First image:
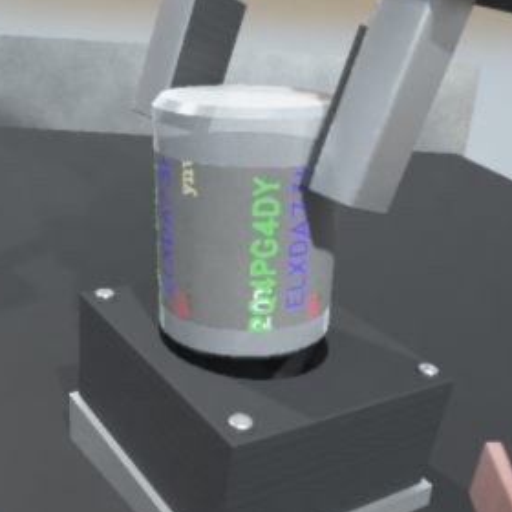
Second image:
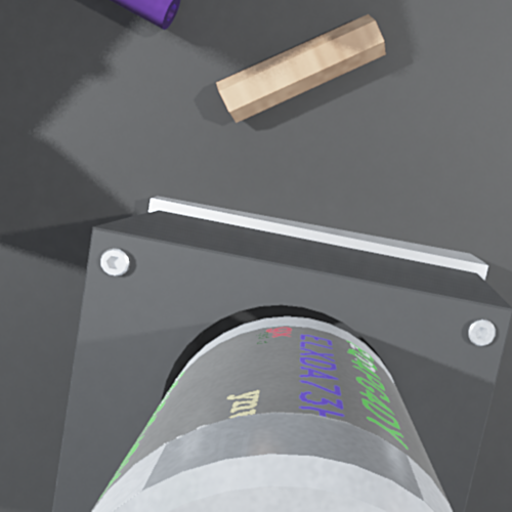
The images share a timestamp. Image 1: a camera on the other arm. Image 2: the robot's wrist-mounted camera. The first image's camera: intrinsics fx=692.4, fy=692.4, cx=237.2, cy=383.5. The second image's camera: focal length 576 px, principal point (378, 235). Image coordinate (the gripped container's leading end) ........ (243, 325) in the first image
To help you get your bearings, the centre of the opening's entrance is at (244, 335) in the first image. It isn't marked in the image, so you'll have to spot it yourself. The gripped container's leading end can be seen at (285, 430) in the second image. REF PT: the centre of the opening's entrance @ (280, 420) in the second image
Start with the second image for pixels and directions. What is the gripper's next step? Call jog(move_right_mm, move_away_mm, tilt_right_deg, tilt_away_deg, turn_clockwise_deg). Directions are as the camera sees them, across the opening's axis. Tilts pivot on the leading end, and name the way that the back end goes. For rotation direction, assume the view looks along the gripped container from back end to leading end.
jog(-1.5, -0.5, -5, 4, 0)
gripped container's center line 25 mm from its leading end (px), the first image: (246, 236)
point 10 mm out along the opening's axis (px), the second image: (273, 446)
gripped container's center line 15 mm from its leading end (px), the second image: (283, 468)
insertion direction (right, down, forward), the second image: [-0.03, -0.14, 0.99]
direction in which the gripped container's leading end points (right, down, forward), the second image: [-0.13, -0.09, 0.99]
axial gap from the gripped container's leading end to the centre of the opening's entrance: 2.4 mm
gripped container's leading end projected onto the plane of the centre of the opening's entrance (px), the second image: (287, 425)
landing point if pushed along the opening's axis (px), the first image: (242, 332)
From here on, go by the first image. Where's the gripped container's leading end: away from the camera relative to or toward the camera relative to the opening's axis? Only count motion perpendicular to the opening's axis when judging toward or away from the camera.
away
